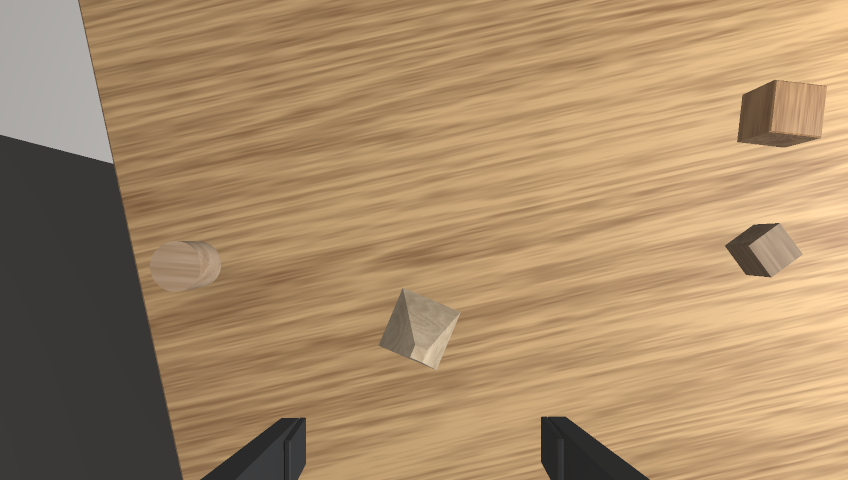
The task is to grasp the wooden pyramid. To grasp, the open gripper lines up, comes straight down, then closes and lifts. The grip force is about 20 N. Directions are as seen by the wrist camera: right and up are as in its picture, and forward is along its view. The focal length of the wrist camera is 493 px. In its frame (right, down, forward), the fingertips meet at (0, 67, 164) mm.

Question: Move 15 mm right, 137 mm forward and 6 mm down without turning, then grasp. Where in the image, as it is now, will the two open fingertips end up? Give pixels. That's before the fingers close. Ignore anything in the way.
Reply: (385, 359) and (512, 358)

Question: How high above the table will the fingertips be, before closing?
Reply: 39 mm

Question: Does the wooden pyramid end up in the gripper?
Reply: Yes.

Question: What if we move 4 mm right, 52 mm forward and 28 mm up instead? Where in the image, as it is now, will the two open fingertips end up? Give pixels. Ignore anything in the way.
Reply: (342, 328) and (520, 327)

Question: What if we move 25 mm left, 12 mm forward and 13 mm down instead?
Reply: (245, 462) and (464, 460)

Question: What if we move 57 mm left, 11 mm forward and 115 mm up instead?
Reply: (154, 104) and (373, 104)

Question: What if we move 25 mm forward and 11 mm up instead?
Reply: (321, 385) and (525, 384)

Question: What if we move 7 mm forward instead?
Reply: (311, 432) and (536, 431)

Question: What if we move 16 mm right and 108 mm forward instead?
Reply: (381, 361) and (523, 360)
